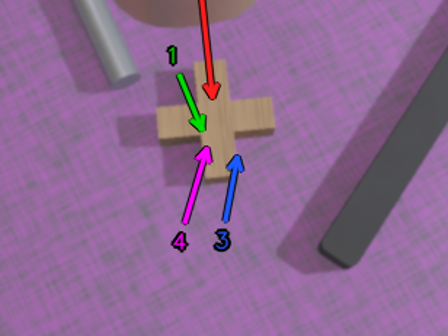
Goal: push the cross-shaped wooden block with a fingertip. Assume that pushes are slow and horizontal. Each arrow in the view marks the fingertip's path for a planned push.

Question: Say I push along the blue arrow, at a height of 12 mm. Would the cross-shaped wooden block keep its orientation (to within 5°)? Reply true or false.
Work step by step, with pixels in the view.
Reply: The push goes from [225, 220] to [237, 157].
In the view, it goes mostly up.
The center of mass is at [215, 122].
The push's line passes right of the center of mass.
Pushing up, right of the center of mass, turns it counterclockwise.
Answer: false
